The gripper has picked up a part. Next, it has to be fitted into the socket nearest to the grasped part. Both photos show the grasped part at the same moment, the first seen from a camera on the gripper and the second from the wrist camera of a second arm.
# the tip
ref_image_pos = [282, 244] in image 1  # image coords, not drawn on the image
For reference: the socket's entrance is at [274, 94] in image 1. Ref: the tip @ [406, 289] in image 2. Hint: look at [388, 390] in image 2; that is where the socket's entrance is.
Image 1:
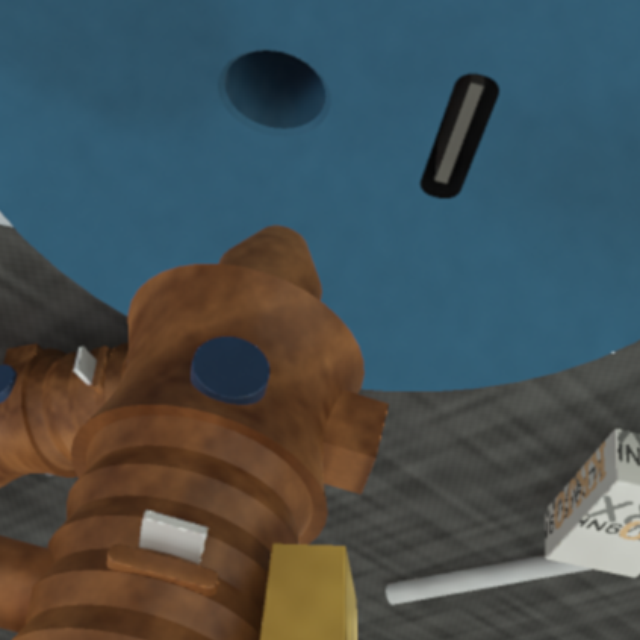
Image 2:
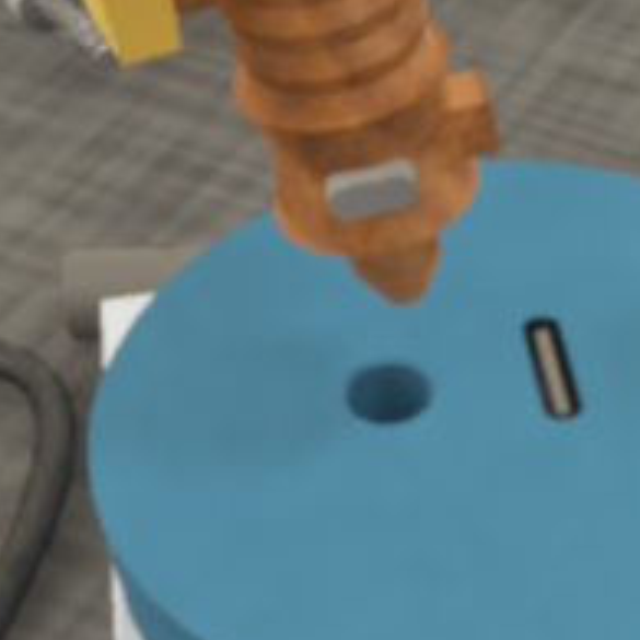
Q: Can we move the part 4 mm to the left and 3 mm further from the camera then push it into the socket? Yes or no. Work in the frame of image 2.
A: No. Swing the part's tail end 8 degrees to the right and 2 degrees nearer to the camera, pivoting on its tip. Then make that move, and slide it straight in.
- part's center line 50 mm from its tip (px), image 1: [165, 589]
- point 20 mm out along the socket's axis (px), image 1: [255, 210]
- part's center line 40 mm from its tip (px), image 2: [335, 46]
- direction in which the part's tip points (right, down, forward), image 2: [0.12, 0.70, 0.71]
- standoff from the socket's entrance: 22 mm
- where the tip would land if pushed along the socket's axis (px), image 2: [418, 400]
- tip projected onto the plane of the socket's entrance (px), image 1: [301, 119]
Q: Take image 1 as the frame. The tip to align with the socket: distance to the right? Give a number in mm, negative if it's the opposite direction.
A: -4
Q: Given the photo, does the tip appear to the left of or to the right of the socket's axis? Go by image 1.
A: right
